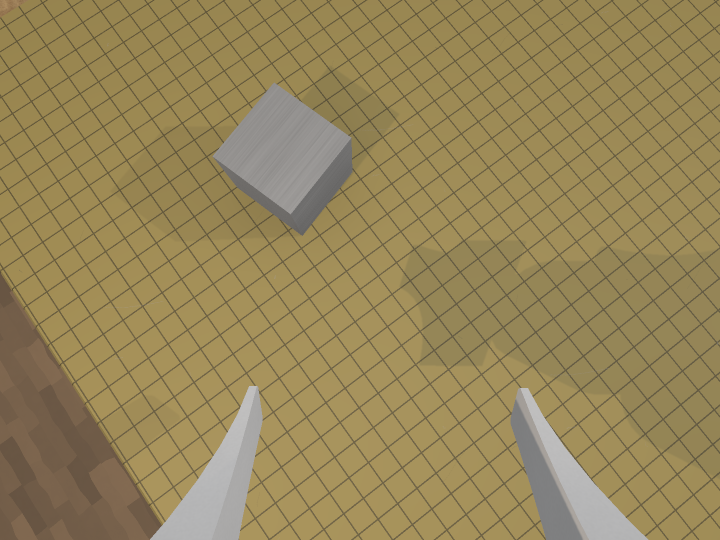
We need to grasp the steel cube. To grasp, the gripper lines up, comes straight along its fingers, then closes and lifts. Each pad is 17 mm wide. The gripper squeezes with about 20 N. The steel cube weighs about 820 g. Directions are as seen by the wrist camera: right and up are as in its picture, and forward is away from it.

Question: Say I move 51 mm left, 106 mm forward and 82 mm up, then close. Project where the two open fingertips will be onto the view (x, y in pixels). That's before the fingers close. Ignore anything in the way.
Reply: (208, 199) and (359, 200)

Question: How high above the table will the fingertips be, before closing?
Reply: 10 mm

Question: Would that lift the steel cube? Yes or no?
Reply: No

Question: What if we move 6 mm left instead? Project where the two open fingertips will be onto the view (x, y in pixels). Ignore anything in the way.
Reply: (241, 401) and (495, 403)
